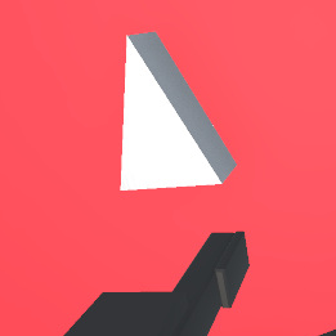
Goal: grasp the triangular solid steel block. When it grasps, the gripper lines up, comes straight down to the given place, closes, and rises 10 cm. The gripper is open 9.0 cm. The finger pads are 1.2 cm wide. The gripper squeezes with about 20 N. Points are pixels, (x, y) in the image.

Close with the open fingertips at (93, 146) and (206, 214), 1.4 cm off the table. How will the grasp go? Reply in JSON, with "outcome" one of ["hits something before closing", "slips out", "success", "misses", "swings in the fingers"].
{"outcome": "slips out"}
